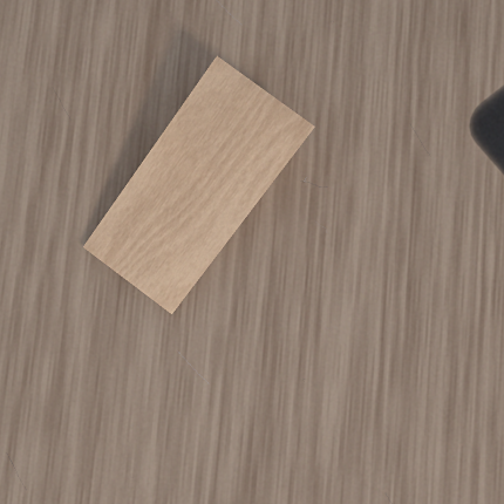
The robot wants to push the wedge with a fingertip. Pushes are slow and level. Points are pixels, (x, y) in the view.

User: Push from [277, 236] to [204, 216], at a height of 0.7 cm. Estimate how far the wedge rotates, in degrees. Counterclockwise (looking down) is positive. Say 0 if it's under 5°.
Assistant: -31
